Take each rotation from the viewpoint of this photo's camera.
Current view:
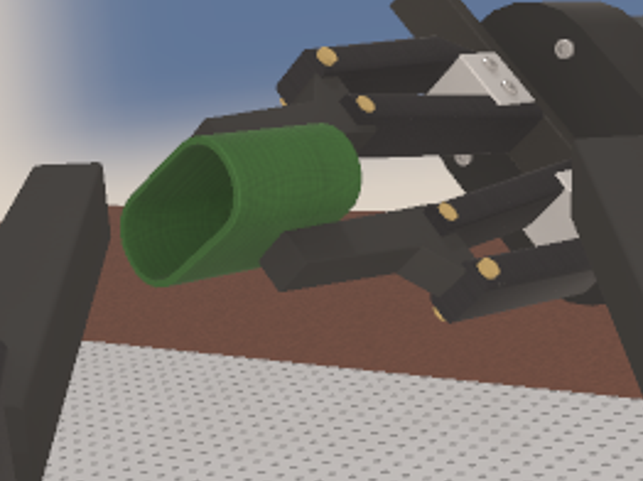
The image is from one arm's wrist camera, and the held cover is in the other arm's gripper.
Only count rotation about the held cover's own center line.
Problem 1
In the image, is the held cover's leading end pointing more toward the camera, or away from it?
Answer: toward
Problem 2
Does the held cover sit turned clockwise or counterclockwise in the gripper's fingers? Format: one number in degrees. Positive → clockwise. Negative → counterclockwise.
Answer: 7
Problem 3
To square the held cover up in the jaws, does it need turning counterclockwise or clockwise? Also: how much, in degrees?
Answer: 7 degrees counterclockwise
